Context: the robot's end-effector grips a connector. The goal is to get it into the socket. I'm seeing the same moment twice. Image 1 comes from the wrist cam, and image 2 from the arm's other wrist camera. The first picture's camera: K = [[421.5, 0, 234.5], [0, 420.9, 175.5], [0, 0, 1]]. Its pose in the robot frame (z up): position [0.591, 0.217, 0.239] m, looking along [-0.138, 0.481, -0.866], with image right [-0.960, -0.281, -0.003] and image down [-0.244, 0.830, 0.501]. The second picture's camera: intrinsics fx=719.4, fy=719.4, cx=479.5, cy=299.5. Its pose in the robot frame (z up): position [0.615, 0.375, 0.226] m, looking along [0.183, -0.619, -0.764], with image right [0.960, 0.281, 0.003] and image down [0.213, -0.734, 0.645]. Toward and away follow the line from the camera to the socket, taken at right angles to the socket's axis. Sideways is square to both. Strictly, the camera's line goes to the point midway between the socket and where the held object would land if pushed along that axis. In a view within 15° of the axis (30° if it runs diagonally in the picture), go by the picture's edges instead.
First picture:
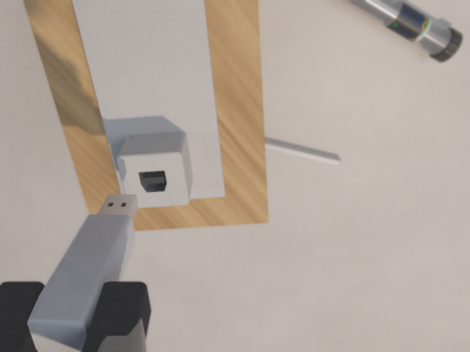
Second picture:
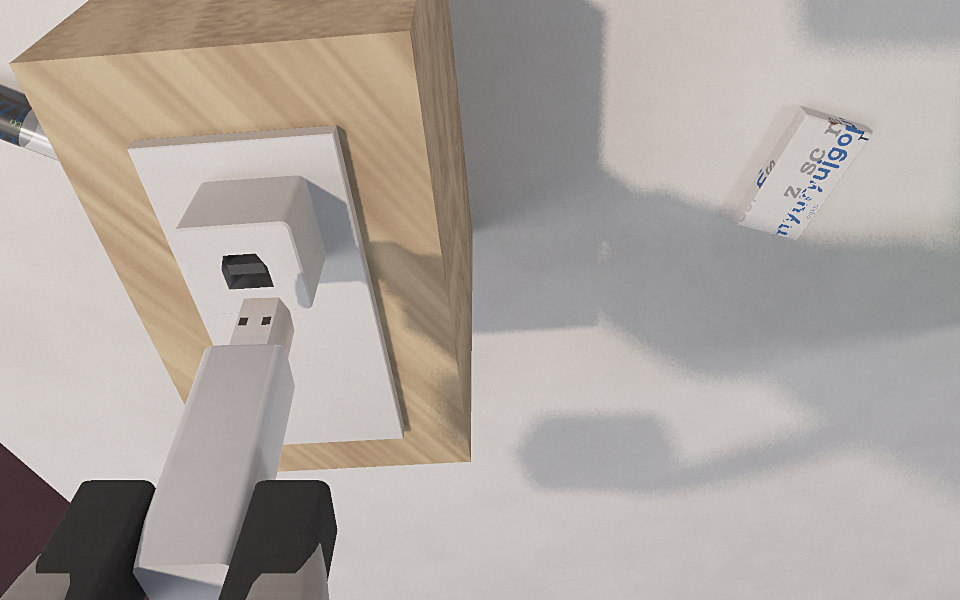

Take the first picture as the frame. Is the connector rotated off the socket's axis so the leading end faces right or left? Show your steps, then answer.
Leading end at (124, 204)
30 mm back along its center line: (88, 277)
If it were straight, that would be at (94, 278)
The difference has a component of 5.3 px left
At about 4.55 px/mm, that's 5.3 / 4.55 = 1.2 mm
Its back end leans asin(1.2 / 30) = 2° that way, so its leading end points right
=> right

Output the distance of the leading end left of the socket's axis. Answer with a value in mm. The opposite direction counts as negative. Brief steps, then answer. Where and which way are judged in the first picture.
Leading end at (124, 204), socket at (153, 181)
Gap along the axis ≈ 11.8 mm
Pushed straight in, it lands at (133, 183)
Its miss has a component of 18.6 px left
Scale that way ≈ 3.27 px/mm
Offset = 18.6 / 3.27 = 5.7 mm
=> 5.7

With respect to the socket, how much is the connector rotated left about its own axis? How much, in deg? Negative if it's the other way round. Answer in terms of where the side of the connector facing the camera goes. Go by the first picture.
-5

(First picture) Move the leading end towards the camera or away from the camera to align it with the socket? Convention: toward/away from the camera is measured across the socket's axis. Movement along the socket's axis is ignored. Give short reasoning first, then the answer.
The first picture: leading end at (124, 204), socket at (153, 181)
The second picture: leading end at (266, 313), socket at (245, 271)
Let g be the gap along the axis, d the offset away from the first picture's camera, and s the offset to the right in the first picture
s ≈ -5.7 mm
In the first picture it looks 8.7 mm out along the axis: 0.54 g + 0.84 d + 0.03 s = 8.7
In the second picture it looks 5.2 mm out along the axis: 0.66 g - 0.75 d + 0.06 s = 5.2
Solving: g = 11.8 mm, d = 3.0 mm
=> towards
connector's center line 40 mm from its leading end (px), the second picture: (205, 535)
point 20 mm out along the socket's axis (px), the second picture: (213, 351)
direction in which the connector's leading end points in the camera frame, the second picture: [-0.04, -0.65, 0.76]
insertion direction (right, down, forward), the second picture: [0.00, -0.65, 0.76]
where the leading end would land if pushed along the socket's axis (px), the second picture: (281, 269)

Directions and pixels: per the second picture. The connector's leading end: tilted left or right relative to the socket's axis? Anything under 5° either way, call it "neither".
neither

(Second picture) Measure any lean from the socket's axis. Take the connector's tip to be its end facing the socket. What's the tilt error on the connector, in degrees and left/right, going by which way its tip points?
2° left
